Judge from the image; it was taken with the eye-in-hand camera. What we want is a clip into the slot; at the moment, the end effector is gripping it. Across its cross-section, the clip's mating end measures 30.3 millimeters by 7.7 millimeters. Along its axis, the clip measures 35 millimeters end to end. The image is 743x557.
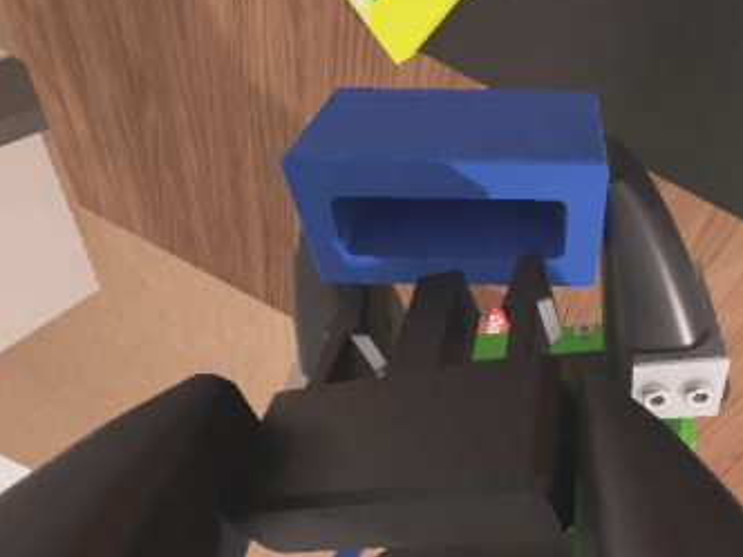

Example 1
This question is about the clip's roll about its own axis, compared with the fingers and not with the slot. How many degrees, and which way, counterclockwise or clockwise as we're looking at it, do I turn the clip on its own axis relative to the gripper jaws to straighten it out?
15 degrees clockwise
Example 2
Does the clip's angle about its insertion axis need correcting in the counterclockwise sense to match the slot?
No.
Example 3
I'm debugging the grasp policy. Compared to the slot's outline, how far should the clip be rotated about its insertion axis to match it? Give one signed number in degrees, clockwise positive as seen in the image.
15°
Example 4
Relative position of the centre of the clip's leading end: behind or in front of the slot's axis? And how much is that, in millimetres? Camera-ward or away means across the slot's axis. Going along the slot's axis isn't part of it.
5 mm behind
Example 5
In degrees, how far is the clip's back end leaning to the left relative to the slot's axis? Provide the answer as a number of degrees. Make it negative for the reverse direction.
2
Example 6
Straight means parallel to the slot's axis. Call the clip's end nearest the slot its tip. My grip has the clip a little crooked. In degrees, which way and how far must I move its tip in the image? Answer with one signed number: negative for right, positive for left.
2°
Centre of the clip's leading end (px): [451, 294]
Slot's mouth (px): [451, 229]
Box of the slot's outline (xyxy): [326, 196, 568, 259]
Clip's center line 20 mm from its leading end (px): [421, 407]
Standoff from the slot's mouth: 7 mm
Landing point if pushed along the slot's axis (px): [456, 266]
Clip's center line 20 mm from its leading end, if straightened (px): [429, 403]
